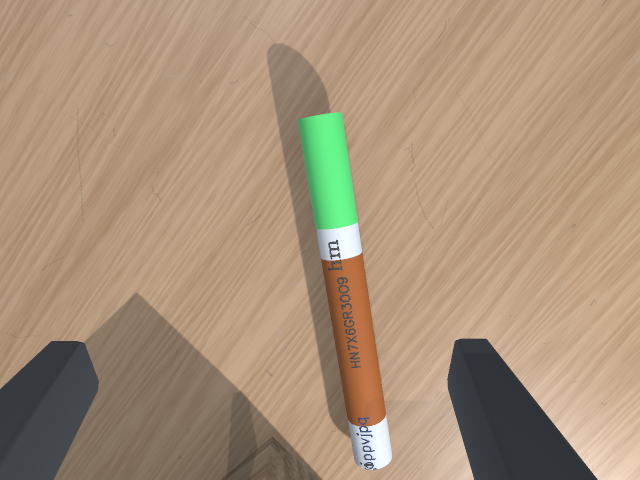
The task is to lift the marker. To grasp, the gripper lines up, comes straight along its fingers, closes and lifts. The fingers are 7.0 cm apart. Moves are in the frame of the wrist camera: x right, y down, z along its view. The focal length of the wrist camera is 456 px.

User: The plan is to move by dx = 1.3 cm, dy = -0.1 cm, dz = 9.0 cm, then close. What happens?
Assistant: It's held firmly, and lifts cleanly.

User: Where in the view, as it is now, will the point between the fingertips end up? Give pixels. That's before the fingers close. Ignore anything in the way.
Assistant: [327, 297]

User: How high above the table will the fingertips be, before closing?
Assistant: 0.7 cm
